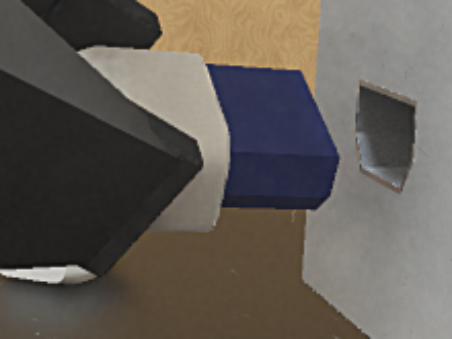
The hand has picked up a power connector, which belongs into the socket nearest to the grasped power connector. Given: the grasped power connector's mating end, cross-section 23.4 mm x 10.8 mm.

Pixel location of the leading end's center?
(312, 145)

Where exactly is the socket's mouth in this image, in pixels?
(383, 136)

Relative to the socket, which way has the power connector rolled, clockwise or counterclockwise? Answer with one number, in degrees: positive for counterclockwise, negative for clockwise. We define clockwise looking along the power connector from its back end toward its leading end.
-23

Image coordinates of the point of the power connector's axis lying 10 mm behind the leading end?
(242, 141)

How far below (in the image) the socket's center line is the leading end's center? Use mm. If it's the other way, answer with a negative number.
1

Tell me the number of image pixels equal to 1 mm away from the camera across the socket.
2.3

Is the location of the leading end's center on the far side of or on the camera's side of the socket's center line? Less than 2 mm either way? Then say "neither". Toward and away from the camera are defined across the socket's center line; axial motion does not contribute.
far side

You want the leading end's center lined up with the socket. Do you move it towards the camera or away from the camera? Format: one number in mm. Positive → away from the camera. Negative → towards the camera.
-6

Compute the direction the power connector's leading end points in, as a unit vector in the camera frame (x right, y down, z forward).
[0.89, 0.08, 0.45]

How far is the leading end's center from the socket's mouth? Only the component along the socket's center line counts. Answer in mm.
8 mm

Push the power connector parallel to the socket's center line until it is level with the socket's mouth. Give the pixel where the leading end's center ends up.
(368, 145)

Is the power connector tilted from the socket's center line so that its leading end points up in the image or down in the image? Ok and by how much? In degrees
2° down

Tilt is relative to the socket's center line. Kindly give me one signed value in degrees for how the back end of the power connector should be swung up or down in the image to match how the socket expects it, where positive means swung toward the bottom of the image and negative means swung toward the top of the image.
+2°

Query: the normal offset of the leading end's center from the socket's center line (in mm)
7
